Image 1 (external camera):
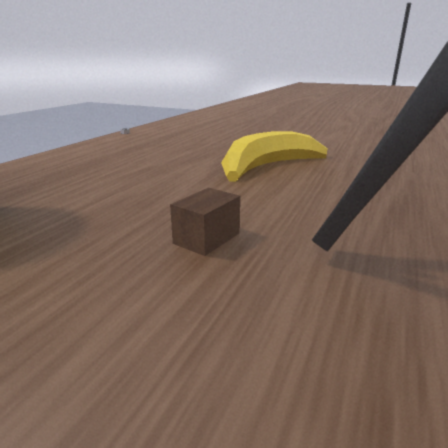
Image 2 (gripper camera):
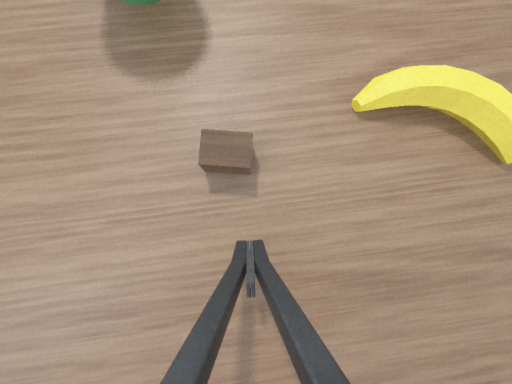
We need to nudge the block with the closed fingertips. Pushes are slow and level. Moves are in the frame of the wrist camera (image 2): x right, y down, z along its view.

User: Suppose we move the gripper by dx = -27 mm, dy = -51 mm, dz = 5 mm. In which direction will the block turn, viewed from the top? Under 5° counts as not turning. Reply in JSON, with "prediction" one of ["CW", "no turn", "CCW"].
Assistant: {"prediction": "CW"}
